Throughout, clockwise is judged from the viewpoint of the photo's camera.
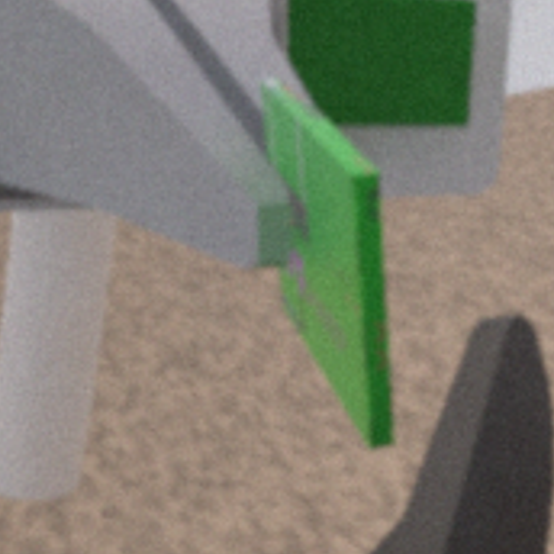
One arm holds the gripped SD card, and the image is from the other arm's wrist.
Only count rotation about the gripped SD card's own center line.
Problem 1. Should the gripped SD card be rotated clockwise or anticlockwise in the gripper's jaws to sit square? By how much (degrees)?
Clockwise, 6 degrees

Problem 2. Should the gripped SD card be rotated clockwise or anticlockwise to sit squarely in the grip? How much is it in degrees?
Clockwise, 6 degrees
